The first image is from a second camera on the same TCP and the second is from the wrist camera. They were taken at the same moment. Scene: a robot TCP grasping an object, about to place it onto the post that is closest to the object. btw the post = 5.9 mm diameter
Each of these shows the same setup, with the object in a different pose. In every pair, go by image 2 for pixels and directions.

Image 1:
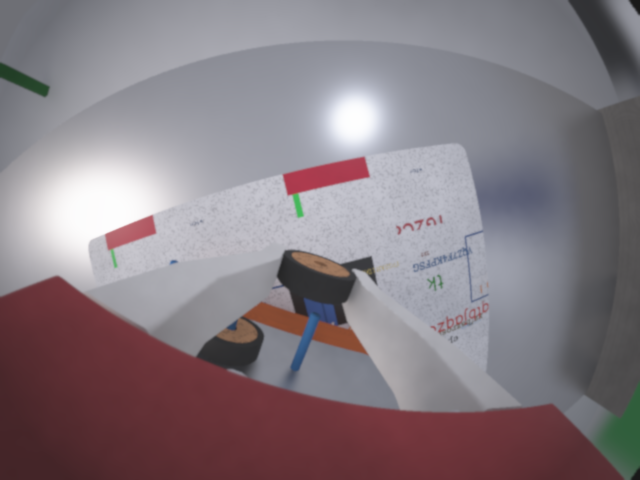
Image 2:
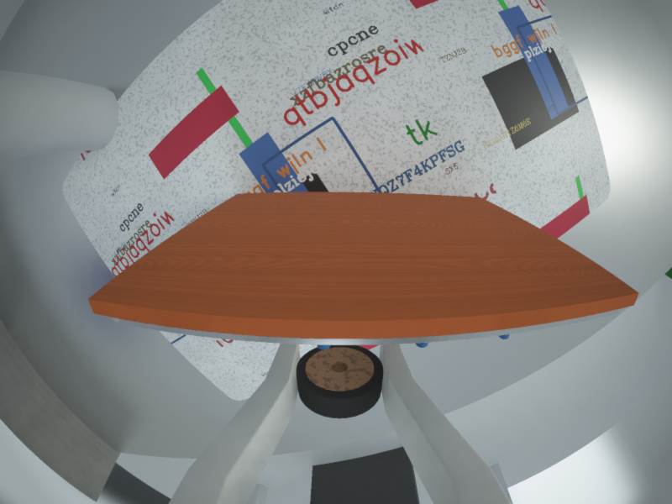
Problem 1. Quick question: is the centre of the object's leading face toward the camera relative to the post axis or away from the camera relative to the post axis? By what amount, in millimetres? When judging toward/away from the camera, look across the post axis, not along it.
away, 0.7 mm

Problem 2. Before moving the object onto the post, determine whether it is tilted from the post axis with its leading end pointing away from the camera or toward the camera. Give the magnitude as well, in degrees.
away, 5°
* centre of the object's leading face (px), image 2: (339, 367)
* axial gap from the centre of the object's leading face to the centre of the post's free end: 13.8 mm

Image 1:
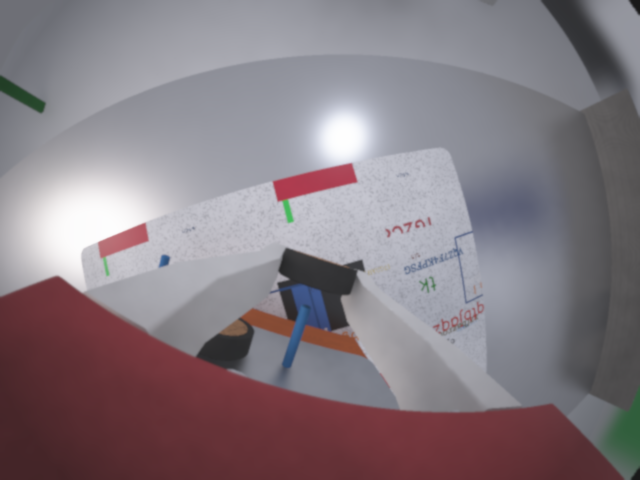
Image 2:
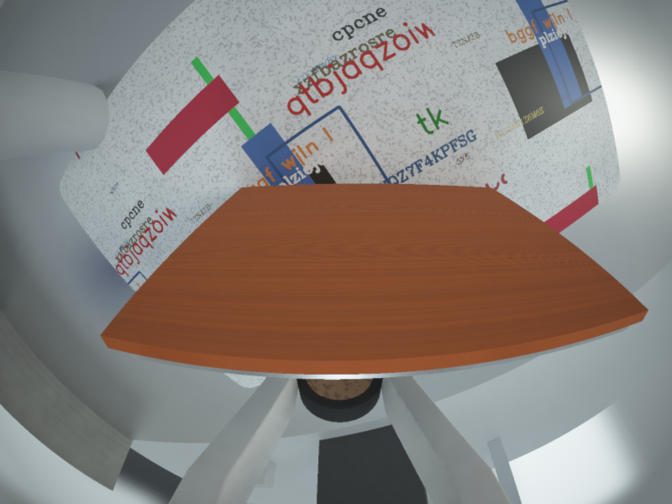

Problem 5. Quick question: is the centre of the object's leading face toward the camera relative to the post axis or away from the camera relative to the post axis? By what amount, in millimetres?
toward, 0.5 mm

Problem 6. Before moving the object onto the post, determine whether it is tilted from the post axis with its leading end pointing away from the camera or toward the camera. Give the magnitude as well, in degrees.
0°
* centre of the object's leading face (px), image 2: (339, 371)
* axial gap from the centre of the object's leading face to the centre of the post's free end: 13.2 mm

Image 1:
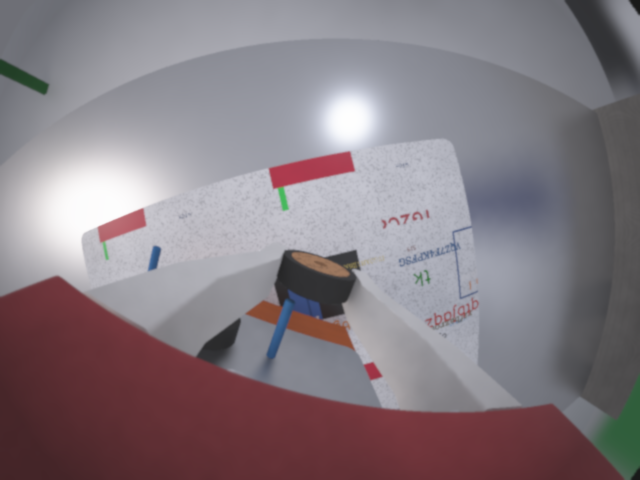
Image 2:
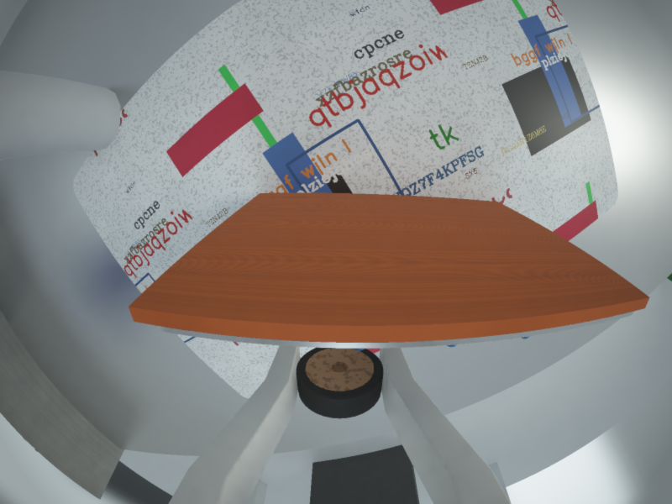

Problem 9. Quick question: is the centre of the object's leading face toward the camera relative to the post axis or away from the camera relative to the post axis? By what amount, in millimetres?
toward, 2.1 mm

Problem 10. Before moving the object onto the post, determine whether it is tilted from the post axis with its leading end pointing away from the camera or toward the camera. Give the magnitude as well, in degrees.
away, 6°
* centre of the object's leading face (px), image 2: (339, 367)
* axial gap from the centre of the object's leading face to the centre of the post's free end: 11.5 mm

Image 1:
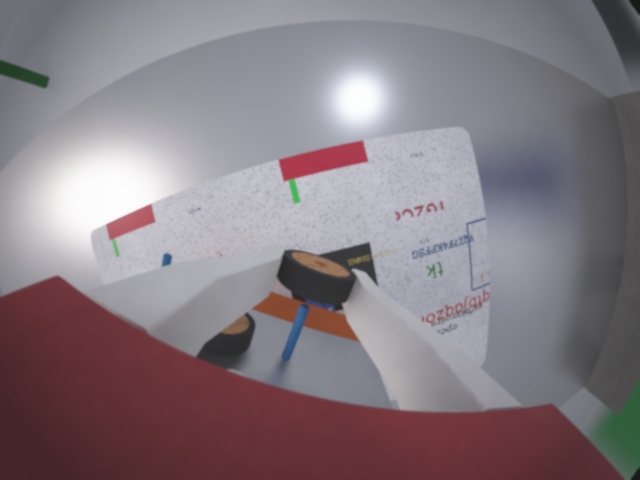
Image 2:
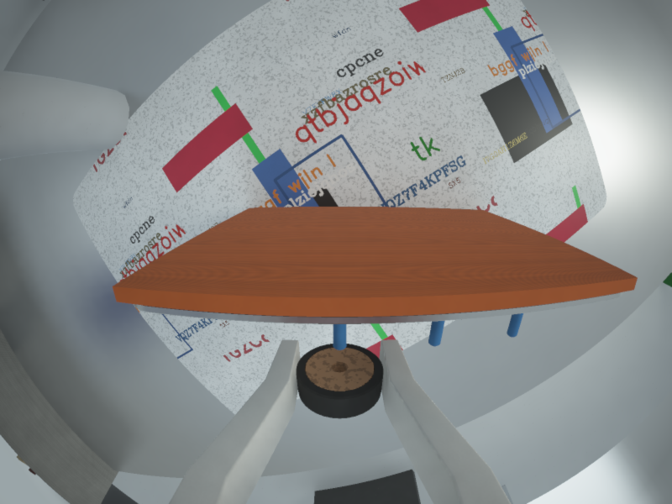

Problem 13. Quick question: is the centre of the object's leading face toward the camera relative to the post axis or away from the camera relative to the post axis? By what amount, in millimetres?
0.0 mm

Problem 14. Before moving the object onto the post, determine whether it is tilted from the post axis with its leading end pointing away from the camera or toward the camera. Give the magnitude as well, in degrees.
0°
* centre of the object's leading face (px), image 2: (339, 367)
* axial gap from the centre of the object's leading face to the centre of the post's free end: 11.9 mm
